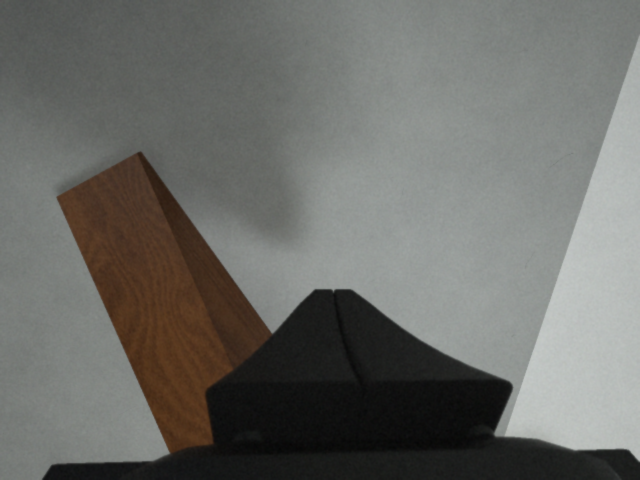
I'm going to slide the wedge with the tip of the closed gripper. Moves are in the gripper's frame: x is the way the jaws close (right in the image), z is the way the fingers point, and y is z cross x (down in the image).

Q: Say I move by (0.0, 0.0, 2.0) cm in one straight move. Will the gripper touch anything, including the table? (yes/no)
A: no
